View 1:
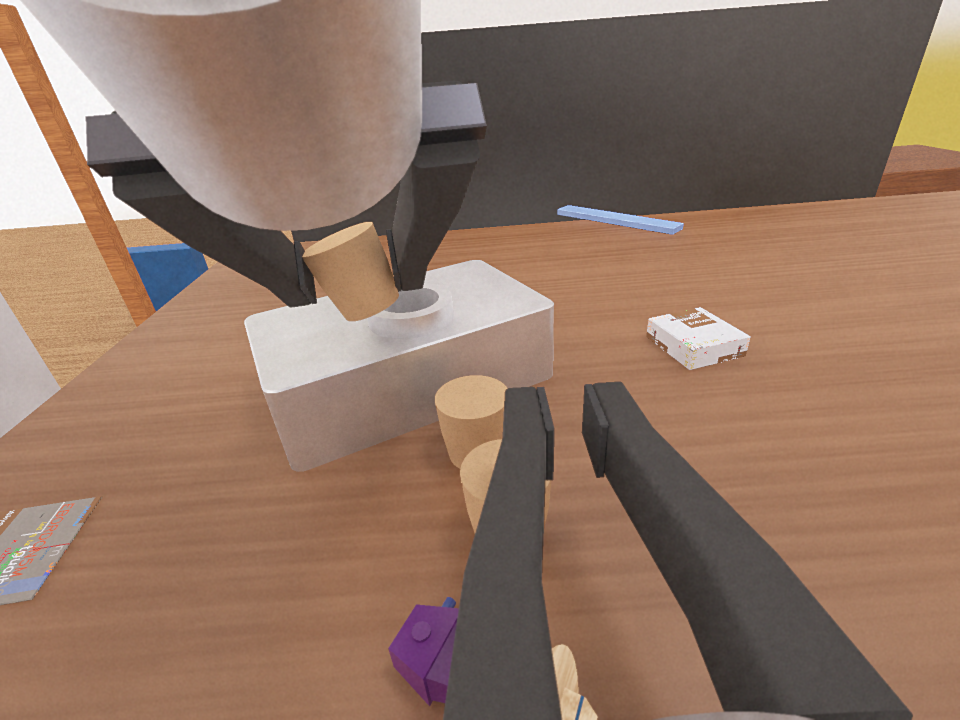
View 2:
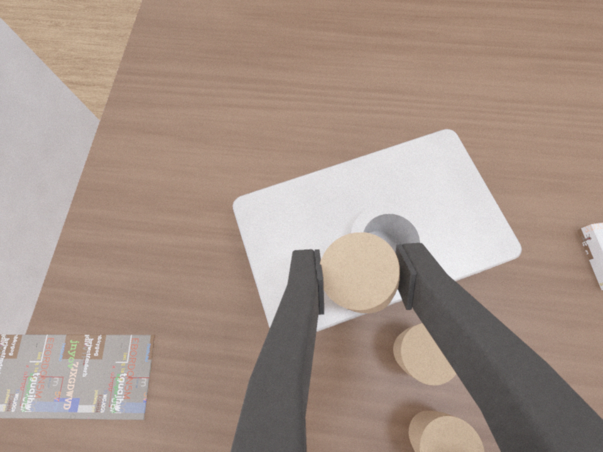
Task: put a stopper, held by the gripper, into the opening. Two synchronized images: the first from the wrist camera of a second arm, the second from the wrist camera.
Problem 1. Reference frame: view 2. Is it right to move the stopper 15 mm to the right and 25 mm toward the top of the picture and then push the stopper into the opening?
No. Tilt the stopper's back end 16° to the right and 4° toward the bottom of the picture, pivoting on its leading end. Then make that move, and slide it straight in.
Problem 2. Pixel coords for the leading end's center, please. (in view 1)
x=372, y=306
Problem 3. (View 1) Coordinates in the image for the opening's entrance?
x=408, y=299
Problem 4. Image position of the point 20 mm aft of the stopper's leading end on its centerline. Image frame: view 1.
x=350, y=264
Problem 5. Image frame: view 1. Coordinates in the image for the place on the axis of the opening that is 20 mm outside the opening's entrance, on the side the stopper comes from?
x=402, y=260
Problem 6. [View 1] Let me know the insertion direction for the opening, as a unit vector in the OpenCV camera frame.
[0.07, 0.85, 0.52]
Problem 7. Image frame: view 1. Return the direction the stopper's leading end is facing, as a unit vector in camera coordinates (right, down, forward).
[0.35, 0.81, 0.47]
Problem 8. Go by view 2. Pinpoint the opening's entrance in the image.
x=391, y=240
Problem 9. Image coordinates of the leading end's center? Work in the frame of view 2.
x=368, y=285
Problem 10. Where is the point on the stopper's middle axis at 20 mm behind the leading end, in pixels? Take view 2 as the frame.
x=362, y=276
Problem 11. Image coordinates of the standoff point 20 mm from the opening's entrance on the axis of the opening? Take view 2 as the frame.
x=400, y=228
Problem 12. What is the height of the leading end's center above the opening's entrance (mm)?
10
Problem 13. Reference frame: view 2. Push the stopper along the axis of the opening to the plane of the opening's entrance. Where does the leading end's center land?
x=365, y=288
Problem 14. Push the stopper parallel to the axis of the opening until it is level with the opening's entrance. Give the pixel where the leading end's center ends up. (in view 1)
x=376, y=326
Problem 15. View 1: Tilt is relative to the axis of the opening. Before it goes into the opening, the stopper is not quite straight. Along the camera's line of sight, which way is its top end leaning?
Away from the camera
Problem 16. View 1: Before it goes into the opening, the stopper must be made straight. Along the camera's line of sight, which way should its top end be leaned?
Toward the camera
